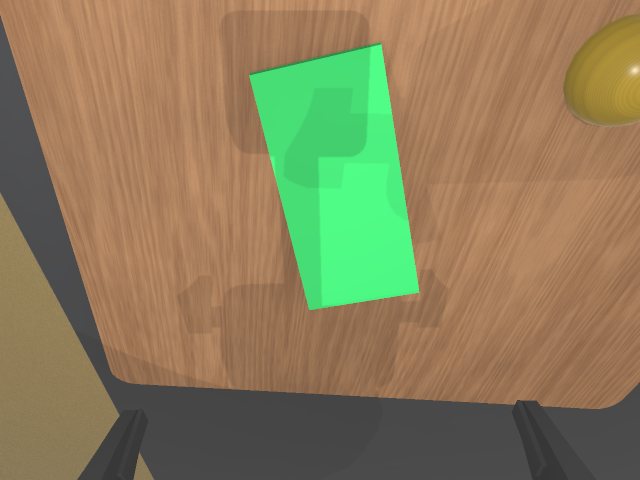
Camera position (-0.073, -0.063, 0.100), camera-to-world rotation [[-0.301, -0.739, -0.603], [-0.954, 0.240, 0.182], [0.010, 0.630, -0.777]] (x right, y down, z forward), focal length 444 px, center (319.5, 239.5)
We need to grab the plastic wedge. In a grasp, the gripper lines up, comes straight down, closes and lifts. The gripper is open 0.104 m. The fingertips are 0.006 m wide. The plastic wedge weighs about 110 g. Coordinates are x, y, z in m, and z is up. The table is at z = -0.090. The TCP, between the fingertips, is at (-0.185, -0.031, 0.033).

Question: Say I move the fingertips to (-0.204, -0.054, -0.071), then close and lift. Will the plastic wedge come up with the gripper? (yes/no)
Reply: yes

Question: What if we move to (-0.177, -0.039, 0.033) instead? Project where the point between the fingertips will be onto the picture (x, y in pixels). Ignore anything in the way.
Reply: (346, 390)
